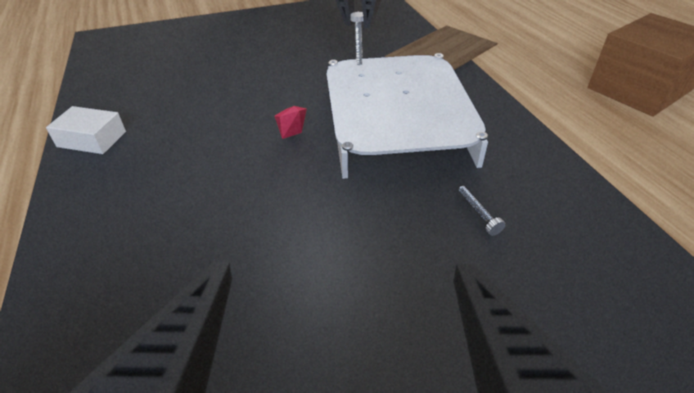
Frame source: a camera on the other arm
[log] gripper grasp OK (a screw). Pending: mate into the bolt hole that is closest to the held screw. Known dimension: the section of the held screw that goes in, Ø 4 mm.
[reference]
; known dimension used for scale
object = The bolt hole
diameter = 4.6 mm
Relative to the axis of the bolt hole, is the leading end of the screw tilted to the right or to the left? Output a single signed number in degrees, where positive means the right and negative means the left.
2
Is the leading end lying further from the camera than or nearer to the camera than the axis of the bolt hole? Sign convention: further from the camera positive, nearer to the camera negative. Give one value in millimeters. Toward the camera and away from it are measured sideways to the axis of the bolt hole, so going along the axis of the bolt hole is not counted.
-1.7
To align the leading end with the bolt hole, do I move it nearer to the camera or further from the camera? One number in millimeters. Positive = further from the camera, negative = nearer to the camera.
1.7
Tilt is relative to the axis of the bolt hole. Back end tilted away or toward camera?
away
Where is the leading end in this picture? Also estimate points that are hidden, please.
(359, 64)
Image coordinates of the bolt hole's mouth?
(361, 75)
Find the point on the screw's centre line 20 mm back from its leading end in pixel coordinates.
(358, 34)
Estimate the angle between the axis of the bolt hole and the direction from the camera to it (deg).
62
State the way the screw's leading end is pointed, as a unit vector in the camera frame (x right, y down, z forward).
[0.05, 0.78, 0.63]
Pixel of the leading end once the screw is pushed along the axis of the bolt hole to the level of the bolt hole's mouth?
(359, 76)
